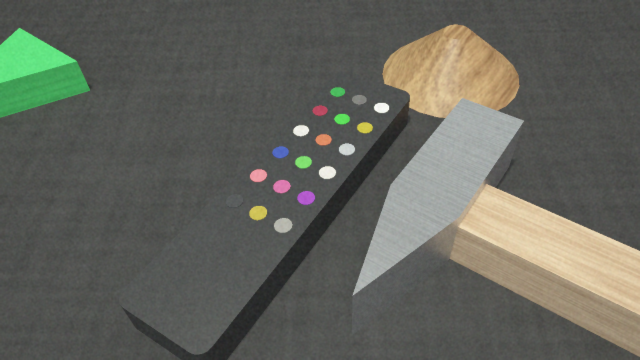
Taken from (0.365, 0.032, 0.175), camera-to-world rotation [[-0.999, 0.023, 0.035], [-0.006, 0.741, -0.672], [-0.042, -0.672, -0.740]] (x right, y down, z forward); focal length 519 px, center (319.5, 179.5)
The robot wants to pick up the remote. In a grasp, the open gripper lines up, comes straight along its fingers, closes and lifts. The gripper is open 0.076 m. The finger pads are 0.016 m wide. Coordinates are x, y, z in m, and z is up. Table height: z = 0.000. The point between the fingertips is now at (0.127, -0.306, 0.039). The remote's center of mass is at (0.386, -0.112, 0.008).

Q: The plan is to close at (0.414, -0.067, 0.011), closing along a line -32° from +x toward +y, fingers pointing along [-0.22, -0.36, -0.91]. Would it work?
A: Yes.
